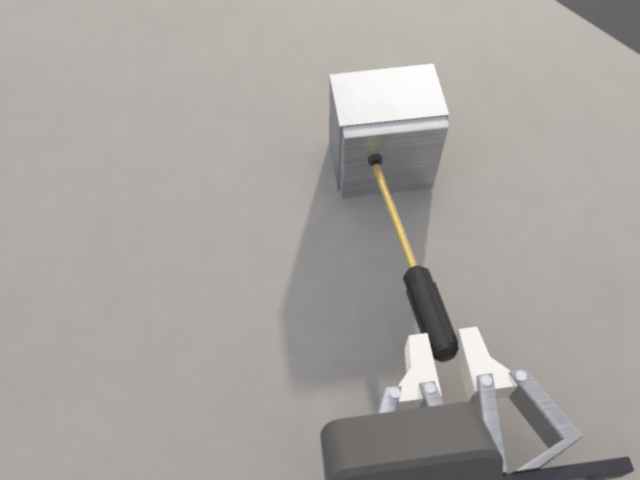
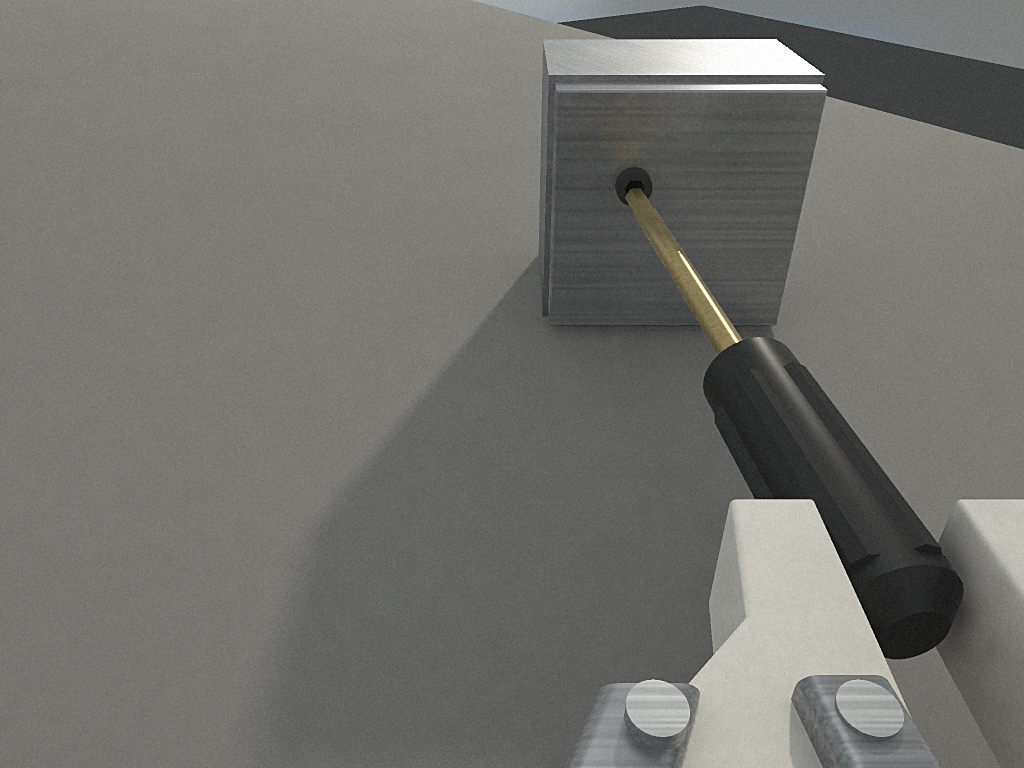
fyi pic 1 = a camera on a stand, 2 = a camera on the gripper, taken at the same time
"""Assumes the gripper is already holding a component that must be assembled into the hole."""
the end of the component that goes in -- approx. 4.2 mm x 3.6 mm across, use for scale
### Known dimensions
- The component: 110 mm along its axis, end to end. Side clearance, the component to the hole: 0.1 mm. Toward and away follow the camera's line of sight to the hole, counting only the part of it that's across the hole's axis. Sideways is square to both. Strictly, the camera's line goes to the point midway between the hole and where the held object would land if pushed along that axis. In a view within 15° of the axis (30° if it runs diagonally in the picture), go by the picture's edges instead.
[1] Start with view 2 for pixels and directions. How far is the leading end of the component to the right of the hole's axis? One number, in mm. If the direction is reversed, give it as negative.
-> -0.5
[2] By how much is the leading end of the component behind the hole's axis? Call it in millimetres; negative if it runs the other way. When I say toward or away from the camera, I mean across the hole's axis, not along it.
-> 0.7
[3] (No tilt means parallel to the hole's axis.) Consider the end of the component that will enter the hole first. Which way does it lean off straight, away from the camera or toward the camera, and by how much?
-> Toward the camera, 4°
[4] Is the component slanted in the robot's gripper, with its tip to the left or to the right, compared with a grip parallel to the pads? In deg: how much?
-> 7° left
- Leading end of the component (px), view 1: (375, 166)
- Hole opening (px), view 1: (375, 162)
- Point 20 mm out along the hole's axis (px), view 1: (382, 193)
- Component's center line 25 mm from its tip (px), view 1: (390, 204)
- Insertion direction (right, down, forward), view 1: [-0.13, -0.85, 0.51]
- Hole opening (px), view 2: (634, 189)
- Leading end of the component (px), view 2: (634, 196)
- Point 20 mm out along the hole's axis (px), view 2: (648, 227)
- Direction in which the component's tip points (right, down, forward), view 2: [-0.12, -0.58, 0.81]
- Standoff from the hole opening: 1.8 mm
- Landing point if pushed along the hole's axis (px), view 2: (633, 193)
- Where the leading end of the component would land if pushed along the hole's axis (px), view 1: (375, 163)
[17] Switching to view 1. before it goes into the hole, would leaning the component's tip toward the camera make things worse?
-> yes
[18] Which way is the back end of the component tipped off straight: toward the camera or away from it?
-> The back end is tipped away from the camera.
